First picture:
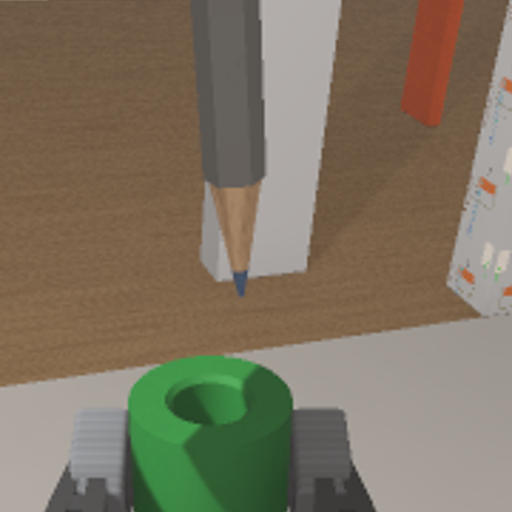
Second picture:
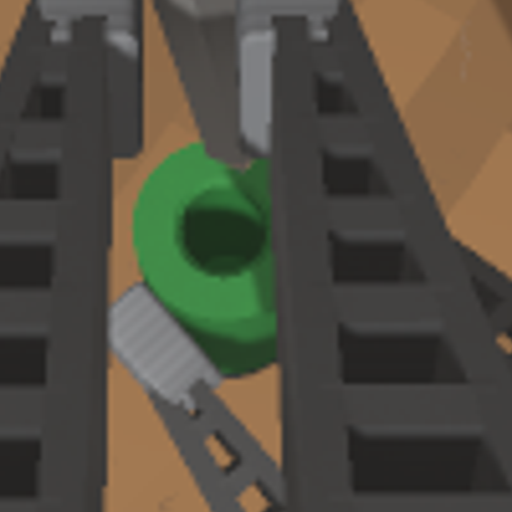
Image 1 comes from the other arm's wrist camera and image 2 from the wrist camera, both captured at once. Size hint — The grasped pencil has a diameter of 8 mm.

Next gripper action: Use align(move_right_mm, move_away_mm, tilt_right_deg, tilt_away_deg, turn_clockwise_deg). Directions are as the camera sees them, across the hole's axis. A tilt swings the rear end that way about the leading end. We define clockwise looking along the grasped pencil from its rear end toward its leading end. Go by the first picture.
align(-4.2, -0.7, 4, -1, 0)
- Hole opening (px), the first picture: (210, 398)
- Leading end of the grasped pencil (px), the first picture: (241, 295)
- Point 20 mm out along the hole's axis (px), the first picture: (210, 273)
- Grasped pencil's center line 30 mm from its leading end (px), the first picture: (229, 69)
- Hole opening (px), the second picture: (223, 226)
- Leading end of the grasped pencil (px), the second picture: (243, 168)
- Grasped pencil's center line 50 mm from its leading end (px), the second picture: (209, 45)
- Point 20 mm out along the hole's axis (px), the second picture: (221, 187)
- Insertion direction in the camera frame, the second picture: [0.04, 0.40, 0.91]
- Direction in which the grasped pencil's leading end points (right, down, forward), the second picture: [0.10, 0.37, 0.92]
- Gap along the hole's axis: 16.3 mm
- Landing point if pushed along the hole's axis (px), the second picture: (244, 201)
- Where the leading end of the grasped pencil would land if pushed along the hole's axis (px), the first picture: (239, 396)
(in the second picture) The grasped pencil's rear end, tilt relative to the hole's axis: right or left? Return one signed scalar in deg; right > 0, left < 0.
-4
